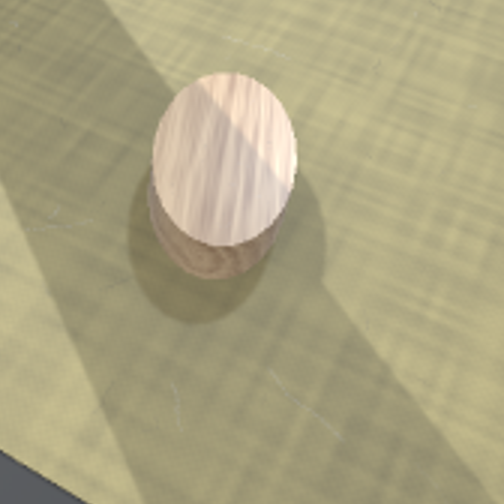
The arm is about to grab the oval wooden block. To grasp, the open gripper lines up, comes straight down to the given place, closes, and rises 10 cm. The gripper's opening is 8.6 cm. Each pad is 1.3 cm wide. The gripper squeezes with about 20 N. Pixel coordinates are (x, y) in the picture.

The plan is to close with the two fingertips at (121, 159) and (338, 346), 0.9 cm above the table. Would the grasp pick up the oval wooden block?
No
